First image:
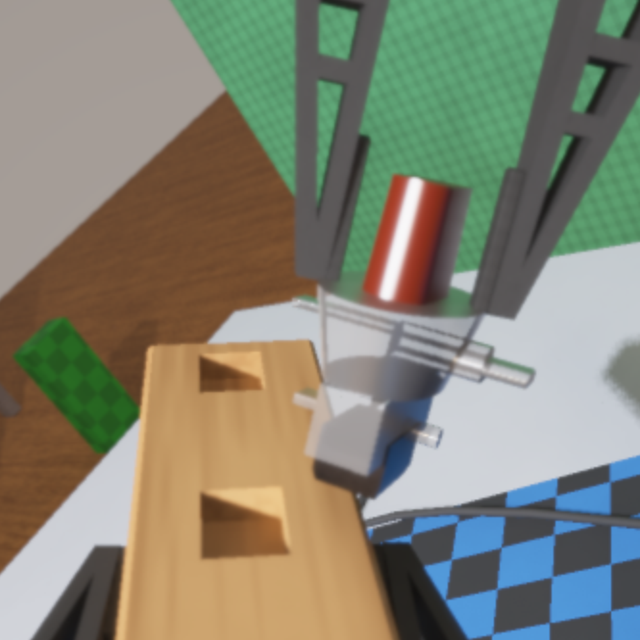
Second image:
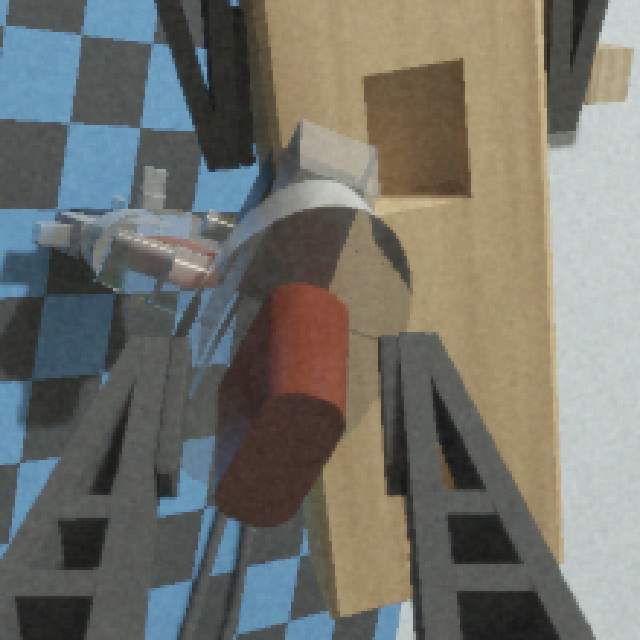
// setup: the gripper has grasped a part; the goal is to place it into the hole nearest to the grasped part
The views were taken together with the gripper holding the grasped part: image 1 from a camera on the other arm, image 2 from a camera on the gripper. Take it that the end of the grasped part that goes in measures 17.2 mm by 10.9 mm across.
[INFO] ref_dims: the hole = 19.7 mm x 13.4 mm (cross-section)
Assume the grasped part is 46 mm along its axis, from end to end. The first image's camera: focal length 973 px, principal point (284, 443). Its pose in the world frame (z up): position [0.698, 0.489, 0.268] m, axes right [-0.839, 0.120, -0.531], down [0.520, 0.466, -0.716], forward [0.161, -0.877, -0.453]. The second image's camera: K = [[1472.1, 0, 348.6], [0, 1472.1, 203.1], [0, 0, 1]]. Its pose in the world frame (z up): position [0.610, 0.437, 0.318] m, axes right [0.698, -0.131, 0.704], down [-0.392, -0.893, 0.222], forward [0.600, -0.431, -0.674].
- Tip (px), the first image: (360, 477)
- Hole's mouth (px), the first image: (243, 521)
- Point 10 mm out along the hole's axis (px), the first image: (241, 465)
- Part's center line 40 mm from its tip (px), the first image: (423, 224)
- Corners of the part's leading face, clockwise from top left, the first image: (314, 479), (348, 456), (403, 474), (374, 500)
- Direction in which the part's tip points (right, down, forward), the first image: [-0.20, 0.93, 0.31]
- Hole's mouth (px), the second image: (418, 138)
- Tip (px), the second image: (286, 206)
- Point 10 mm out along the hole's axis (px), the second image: (440, 167)
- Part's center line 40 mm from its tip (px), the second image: (280, 419)
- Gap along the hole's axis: 5 mm
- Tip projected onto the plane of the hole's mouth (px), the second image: (279, 192)
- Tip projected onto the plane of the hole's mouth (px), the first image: (359, 501)

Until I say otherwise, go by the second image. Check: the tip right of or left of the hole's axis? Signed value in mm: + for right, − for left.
-18

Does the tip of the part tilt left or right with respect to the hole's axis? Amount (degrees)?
Right, 12°

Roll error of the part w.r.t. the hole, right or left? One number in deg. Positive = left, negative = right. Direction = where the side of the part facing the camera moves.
-29

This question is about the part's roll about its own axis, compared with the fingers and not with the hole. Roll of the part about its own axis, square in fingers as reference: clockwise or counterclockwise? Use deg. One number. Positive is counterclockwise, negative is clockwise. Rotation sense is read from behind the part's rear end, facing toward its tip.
-25

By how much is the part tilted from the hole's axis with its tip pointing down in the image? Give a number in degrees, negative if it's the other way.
-9

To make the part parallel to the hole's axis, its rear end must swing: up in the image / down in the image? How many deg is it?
Up, 9°

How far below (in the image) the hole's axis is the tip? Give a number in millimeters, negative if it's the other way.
6

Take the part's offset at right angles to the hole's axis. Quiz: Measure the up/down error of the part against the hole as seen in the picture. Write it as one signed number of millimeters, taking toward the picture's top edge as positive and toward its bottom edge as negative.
-6 mm
